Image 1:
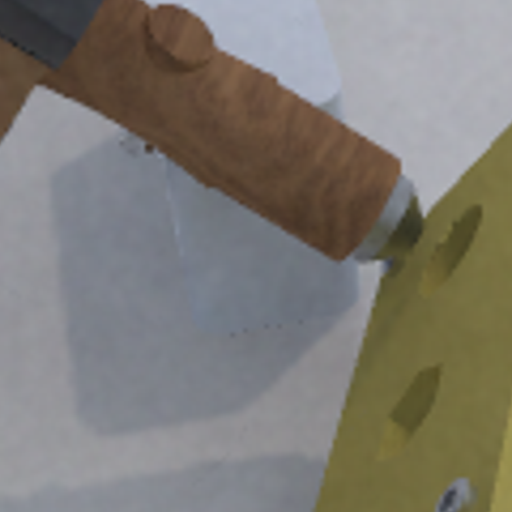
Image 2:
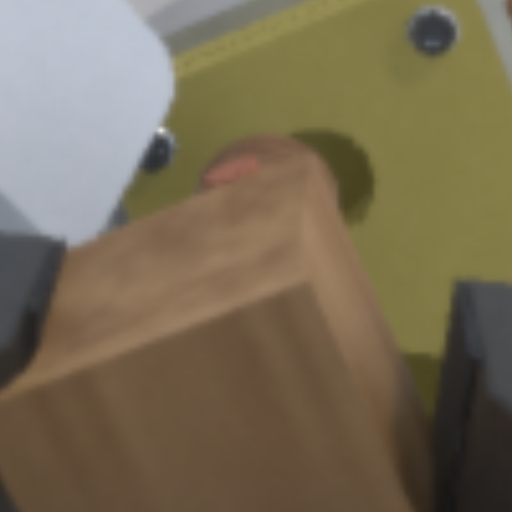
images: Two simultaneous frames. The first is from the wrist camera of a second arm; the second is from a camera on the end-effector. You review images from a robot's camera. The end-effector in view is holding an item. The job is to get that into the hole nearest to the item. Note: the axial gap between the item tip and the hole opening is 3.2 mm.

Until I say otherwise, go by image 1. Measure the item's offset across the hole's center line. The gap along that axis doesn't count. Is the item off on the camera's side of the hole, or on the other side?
the other side

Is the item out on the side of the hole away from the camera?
Yes

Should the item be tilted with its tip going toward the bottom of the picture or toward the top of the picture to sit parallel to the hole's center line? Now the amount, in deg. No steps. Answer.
0.0 degrees

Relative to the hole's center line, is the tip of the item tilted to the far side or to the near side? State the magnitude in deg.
0.0 degrees
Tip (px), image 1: (413, 238)
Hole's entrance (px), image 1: (450, 250)
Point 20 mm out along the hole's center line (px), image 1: (306, 160)
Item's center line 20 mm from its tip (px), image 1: (271, 151)
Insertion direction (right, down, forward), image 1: [0.82, 0.50, 0.29]
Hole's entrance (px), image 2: (317, 185)
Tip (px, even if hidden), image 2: (269, 182)
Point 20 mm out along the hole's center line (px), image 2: (317, 250)
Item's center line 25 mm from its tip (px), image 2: (260, 268)
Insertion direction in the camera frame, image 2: [0.09, -0.37, 0.92]
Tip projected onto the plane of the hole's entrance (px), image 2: (269, 173)
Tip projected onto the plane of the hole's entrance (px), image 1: (436, 252)
